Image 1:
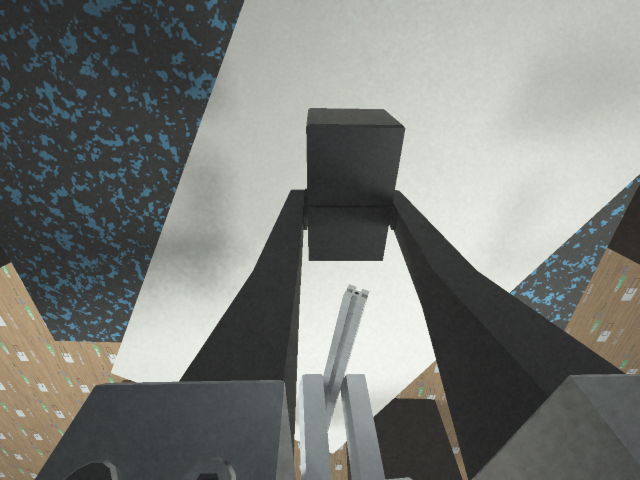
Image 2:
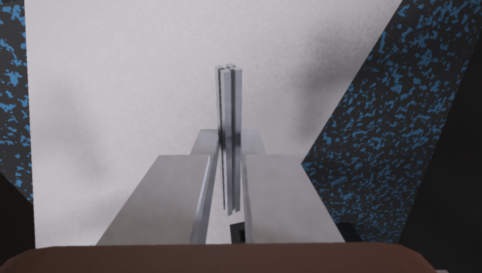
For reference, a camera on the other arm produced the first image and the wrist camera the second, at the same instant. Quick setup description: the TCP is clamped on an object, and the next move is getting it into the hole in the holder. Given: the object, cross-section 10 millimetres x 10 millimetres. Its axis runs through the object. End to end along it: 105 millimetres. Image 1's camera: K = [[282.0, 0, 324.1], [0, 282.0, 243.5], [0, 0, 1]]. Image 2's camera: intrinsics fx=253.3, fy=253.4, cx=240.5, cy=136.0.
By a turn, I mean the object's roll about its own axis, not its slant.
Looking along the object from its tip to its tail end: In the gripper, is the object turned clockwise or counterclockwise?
Clockwise
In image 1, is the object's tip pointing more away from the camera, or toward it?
Toward
